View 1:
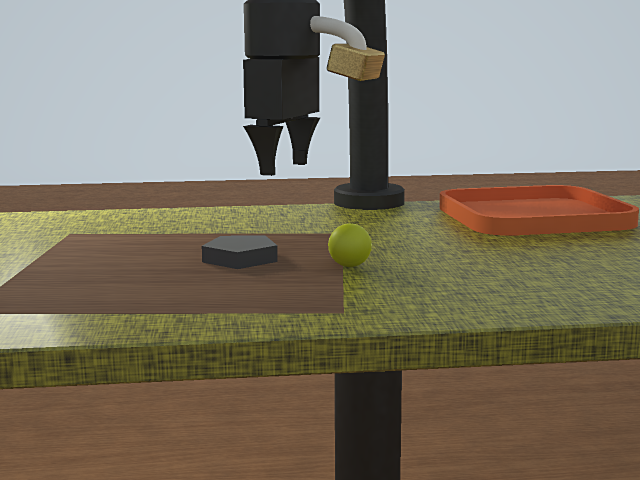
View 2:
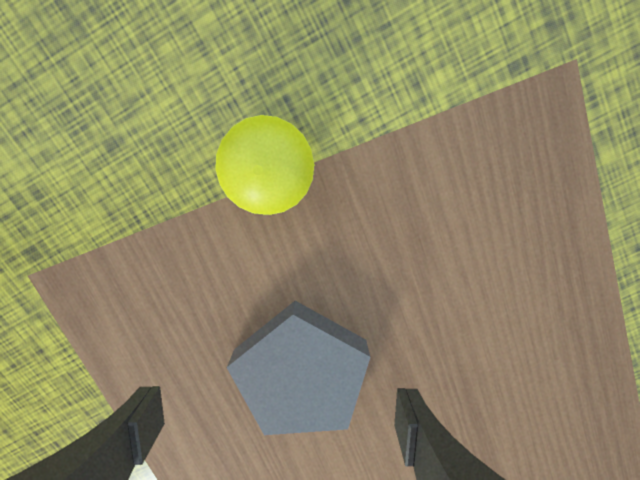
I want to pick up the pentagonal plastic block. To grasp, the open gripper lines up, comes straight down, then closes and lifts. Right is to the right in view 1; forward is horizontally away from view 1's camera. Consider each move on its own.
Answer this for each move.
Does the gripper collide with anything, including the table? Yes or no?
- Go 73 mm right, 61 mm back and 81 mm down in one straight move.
Yes
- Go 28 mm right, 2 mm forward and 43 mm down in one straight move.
No
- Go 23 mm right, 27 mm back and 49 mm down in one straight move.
No
